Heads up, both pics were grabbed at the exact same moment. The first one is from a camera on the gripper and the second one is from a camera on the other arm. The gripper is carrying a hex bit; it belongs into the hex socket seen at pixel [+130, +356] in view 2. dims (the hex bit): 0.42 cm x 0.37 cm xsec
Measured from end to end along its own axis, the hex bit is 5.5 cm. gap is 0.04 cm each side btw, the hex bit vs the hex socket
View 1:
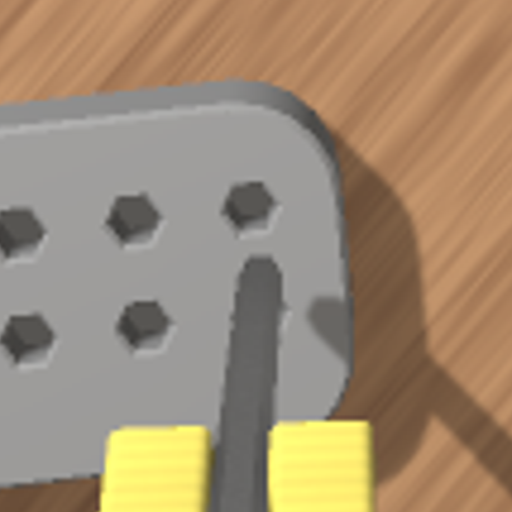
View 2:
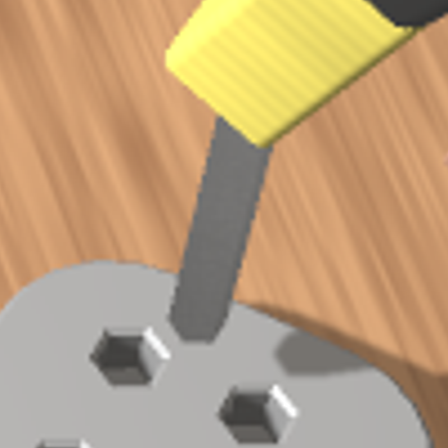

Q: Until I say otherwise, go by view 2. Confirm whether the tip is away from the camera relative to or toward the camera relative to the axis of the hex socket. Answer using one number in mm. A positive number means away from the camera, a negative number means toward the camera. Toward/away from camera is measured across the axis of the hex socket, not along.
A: -0.2
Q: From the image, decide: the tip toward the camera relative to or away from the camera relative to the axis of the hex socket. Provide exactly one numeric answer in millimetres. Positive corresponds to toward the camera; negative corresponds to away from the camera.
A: 0.2
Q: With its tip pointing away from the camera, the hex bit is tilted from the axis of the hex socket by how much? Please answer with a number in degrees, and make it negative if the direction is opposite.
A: 0
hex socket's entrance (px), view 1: [251, 209]
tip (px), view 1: [260, 274]
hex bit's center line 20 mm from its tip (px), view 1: [252, 362]
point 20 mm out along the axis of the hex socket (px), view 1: [242, 286]
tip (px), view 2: [196, 323]
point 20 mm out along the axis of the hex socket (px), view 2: [166, 201]
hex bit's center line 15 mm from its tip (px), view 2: [226, 204]
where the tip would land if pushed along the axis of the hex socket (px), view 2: [184, 371]
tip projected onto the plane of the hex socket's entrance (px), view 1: [262, 250]
